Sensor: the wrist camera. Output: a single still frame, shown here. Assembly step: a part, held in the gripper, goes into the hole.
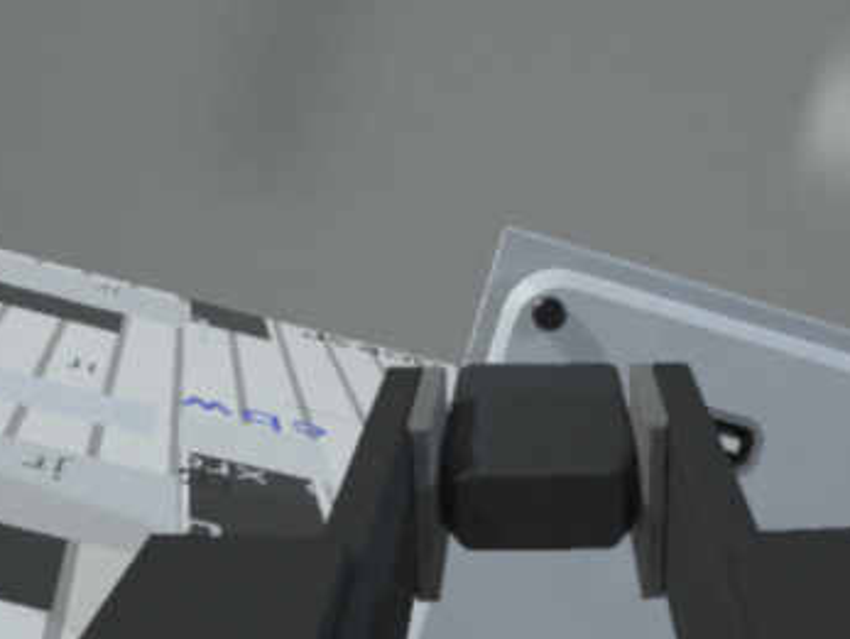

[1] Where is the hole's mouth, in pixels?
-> [695, 435]

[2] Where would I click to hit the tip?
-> [538, 383]

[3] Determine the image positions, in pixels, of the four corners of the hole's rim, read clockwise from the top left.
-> [644, 396], [759, 429], [744, 472], [630, 440]

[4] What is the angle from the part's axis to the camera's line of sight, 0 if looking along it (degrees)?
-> 17°

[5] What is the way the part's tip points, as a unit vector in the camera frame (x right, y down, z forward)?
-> [0.00, -0.23, 0.97]

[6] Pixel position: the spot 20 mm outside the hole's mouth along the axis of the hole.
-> [721, 473]

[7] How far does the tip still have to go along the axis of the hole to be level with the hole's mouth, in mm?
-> 10.6 mm

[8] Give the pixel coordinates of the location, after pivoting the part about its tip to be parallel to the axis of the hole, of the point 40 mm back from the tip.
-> [552, 464]

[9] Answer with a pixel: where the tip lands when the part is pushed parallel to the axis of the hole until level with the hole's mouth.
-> [535, 368]

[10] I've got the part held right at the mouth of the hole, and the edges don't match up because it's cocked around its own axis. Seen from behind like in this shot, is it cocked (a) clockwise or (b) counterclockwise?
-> b

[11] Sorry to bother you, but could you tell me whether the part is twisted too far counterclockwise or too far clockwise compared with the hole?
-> Counterclockwise

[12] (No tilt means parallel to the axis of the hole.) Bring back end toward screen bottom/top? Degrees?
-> Toward screen top, 6°

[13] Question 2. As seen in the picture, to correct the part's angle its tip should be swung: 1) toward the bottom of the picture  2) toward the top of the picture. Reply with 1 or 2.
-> 1

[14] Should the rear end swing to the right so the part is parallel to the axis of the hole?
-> yes

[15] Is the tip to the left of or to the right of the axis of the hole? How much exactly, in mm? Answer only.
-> left, 21.5 mm

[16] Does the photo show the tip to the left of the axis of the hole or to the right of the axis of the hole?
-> left

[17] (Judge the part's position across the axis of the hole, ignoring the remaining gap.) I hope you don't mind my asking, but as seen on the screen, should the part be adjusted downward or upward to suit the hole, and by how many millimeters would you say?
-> Downward, 9.2 mm

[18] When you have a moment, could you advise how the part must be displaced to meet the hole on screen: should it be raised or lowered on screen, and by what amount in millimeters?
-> Lowered, 9.2 mm
